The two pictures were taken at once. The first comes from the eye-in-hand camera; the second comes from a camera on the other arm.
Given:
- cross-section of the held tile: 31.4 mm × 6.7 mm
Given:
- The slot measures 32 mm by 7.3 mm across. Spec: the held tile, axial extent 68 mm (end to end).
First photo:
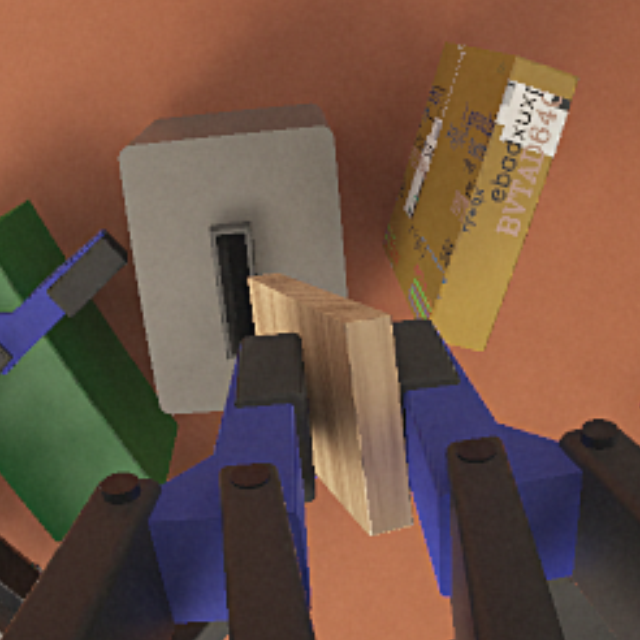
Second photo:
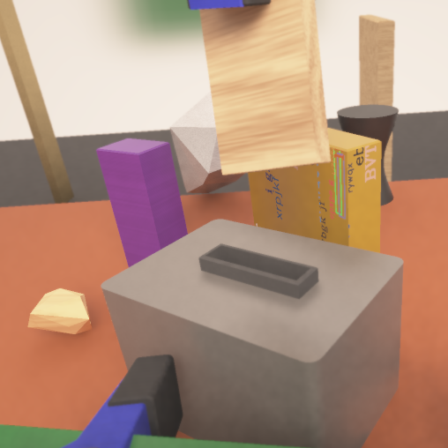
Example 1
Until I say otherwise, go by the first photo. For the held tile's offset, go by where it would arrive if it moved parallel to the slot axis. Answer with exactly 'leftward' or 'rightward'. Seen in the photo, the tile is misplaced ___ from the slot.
rightward
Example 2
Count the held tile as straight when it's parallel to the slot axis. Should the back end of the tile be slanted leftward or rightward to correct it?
It should be slanted leftward.
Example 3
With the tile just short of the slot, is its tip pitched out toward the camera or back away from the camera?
Back away from the camera
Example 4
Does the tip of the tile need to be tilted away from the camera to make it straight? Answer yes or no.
no
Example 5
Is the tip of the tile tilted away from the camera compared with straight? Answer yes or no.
yes
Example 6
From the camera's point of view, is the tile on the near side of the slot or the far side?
The far side.
